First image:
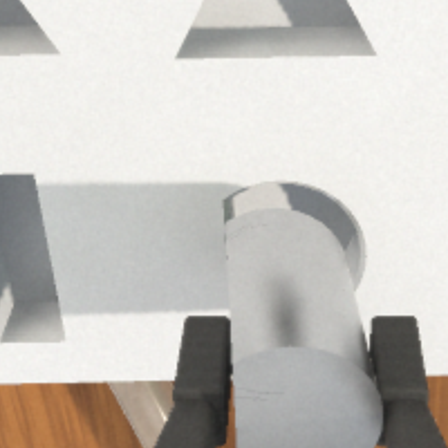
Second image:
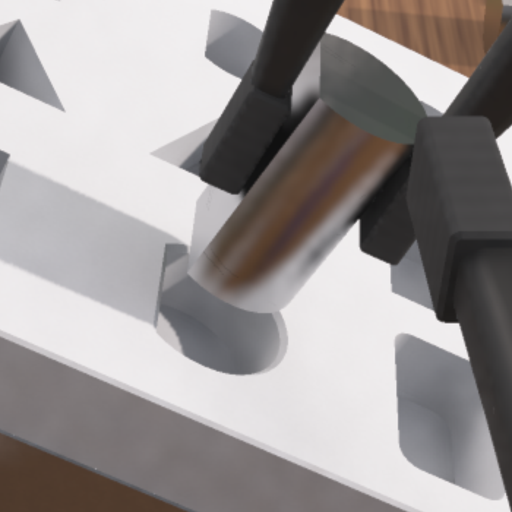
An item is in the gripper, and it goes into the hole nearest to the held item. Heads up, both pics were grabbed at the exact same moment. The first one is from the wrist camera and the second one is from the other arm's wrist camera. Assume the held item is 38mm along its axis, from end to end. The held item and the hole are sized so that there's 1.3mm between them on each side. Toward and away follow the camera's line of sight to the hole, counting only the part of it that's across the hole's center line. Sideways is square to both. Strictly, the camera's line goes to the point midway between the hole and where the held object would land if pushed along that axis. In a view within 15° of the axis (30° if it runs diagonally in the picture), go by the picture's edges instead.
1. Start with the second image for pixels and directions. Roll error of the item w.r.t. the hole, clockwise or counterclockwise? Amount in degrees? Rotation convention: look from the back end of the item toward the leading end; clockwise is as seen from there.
1° clockwise

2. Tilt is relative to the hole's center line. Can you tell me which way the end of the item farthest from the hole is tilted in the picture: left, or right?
Right

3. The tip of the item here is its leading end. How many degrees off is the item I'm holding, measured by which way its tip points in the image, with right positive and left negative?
-3°

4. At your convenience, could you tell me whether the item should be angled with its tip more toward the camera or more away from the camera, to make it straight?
Away

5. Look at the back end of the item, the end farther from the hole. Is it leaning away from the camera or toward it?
Away

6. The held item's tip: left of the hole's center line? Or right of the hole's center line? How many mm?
2 mm left

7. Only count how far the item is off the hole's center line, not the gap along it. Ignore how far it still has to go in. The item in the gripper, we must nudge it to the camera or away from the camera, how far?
To the camera, 2 mm.

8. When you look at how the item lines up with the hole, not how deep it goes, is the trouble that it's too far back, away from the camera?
Yes

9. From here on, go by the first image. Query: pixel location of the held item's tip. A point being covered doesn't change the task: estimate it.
(271, 277)

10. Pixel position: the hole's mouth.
(281, 258)

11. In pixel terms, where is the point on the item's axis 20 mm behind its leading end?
(280, 347)

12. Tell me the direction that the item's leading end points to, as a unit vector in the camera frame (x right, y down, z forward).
[-0.09, -0.59, 0.80]

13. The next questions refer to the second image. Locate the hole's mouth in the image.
(209, 307)

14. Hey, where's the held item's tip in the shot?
(229, 255)

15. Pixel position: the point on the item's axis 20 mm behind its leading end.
(295, 169)

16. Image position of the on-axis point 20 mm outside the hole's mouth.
(267, 223)

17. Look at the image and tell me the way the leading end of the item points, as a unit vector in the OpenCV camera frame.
[-0.48, 0.69, 0.55]

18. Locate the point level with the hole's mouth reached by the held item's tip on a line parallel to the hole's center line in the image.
(202, 295)

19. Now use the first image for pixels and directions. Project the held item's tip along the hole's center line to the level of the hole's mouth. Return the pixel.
(272, 247)
